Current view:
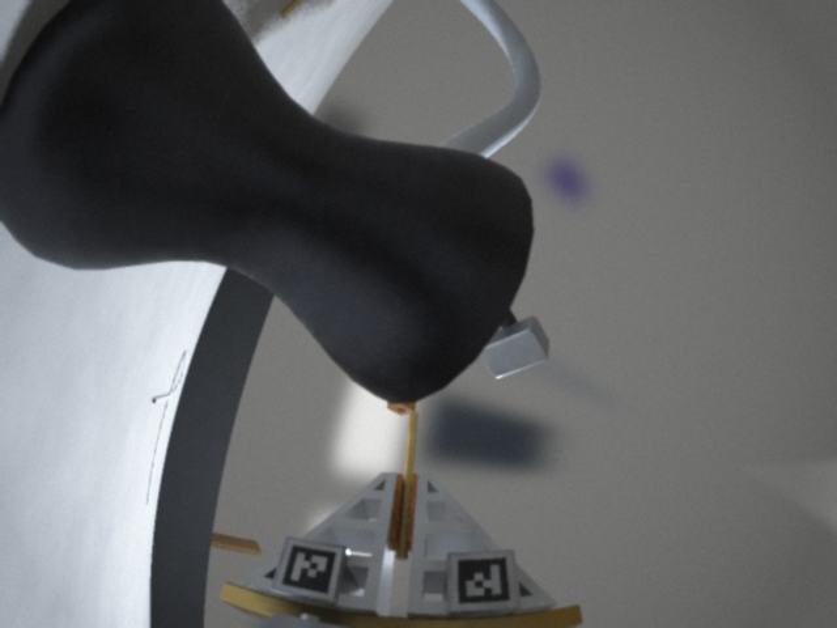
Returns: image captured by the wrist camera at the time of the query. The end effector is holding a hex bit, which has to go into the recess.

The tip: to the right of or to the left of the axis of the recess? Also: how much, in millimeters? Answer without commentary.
right, 5.7 mm

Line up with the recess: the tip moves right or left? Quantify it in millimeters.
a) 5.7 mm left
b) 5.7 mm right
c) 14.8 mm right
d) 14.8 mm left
a

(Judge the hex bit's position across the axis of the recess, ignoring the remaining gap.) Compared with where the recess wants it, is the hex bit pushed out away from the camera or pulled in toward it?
Pulled in

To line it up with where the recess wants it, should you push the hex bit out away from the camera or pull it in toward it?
Push out

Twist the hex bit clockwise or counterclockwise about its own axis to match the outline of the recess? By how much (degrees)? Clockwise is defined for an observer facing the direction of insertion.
Can't tell exactly from this view: probably between 17 degrees clockwise and 55 degrees counterclockwise. A closer look or another angle would help.

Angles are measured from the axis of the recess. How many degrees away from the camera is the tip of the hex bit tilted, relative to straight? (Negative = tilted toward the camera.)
22°

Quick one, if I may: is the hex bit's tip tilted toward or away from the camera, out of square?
Away

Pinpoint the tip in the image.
(414, 413)

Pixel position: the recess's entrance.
(400, 410)

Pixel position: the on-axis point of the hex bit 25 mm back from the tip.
(410, 460)

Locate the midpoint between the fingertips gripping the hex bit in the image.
(408, 481)

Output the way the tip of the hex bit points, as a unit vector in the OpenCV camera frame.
[0.05, -0.46, 0.89]

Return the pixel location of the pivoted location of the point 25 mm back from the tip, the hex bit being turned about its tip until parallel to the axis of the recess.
(409, 471)

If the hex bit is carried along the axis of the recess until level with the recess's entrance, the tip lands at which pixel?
(414, 407)
